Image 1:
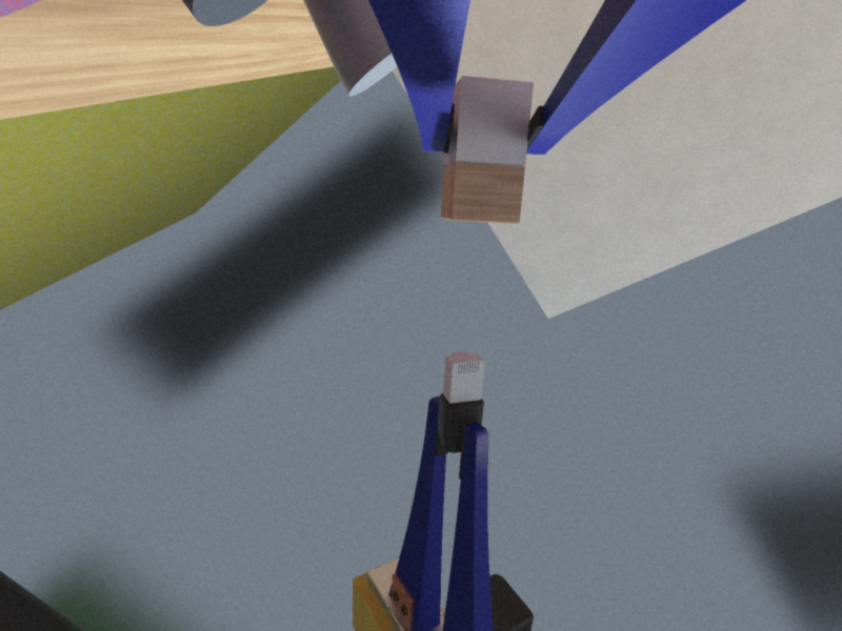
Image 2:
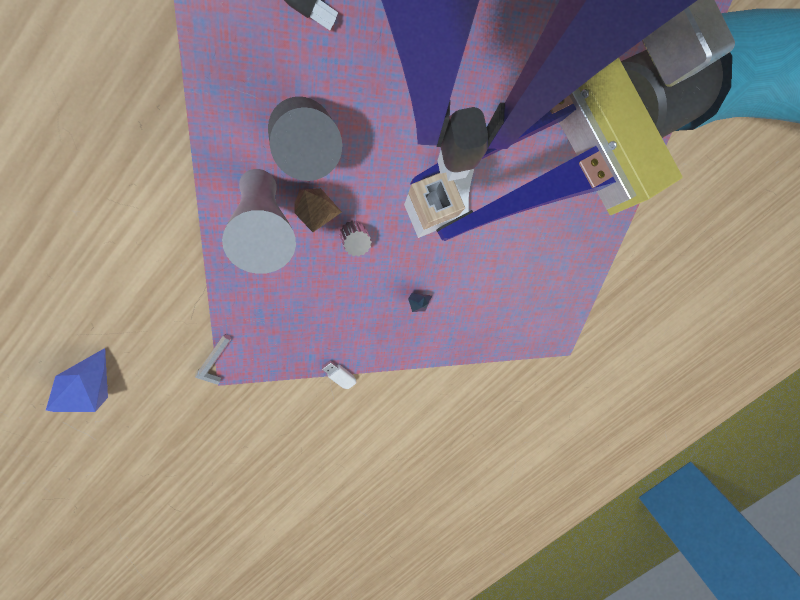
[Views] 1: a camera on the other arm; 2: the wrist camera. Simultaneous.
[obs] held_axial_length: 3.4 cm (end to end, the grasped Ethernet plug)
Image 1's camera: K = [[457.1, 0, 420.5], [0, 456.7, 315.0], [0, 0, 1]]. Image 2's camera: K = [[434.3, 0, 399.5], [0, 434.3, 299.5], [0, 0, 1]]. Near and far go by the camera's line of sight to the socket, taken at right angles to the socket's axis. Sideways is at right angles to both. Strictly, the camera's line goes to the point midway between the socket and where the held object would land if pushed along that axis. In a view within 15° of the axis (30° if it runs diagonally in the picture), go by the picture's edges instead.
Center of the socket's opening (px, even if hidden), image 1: (477, 221)
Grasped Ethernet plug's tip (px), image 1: (465, 357)
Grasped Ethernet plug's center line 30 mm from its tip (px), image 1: (458, 434)
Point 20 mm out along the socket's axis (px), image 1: (472, 285)
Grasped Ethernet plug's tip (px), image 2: (453, 164)
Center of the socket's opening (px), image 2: (438, 195)
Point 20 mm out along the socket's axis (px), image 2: (446, 182)
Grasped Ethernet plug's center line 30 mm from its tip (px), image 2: (467, 133)
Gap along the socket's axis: 45 mm
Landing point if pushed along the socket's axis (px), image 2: (433, 198)
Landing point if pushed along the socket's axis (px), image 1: (476, 220)
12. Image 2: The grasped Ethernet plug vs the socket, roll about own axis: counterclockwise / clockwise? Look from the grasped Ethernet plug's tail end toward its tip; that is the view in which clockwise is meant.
Clockwise
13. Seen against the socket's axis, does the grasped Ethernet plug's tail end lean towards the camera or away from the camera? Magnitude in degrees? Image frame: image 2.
Towards, 5°
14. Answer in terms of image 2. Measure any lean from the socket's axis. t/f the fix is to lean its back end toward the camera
false
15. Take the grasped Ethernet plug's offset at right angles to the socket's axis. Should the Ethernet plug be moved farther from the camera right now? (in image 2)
Yes
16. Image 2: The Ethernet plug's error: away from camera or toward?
Toward the camera.
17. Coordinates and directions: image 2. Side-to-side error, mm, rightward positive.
-1 mm
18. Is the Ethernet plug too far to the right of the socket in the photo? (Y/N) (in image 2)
N
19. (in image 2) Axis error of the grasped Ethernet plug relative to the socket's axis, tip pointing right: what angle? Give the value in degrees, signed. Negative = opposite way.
2
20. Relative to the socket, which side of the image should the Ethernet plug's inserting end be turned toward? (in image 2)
Left
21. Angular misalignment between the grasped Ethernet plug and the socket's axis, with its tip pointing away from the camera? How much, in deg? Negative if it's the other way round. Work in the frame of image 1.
-5
